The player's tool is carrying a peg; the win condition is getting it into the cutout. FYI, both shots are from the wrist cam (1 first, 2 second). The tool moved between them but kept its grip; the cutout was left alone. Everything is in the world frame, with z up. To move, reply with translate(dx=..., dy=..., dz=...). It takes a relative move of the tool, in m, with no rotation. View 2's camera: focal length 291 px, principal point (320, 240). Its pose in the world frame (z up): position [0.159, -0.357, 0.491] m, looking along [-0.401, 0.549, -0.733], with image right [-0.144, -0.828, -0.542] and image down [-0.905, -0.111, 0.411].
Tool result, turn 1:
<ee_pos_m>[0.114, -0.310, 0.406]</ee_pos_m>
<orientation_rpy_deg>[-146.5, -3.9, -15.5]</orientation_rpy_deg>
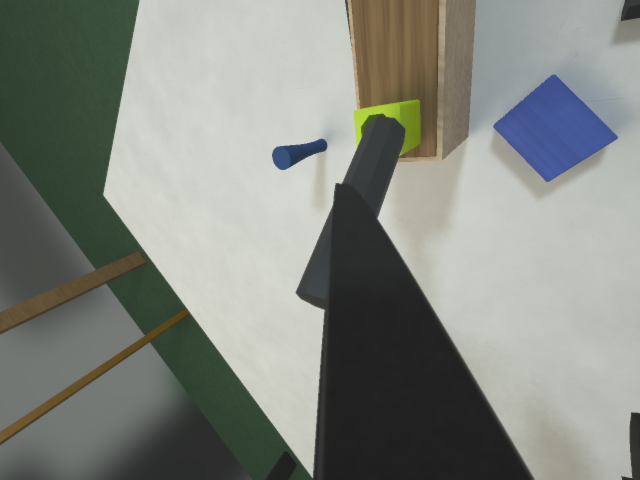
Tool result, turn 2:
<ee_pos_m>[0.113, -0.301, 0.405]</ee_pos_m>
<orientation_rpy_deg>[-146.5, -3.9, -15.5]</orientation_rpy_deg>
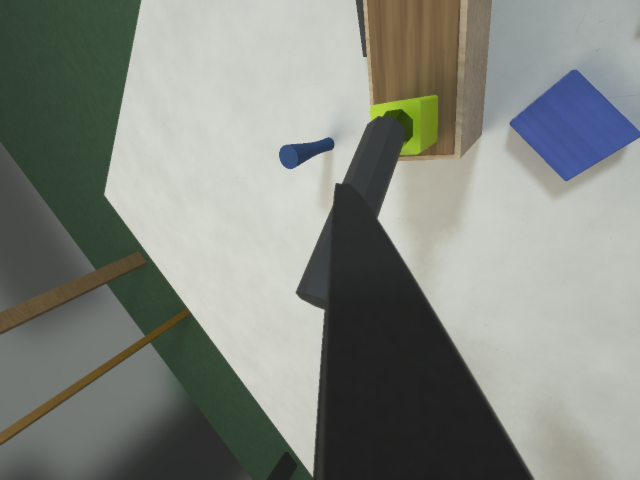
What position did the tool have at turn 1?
[0.114, -0.310, 0.406]
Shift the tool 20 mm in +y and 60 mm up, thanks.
translate(dx=0.000, dy=0.020, dz=0.060)
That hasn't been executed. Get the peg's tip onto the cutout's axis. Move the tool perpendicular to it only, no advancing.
translate(dx=0.000, dy=0.000, dz=0.000)
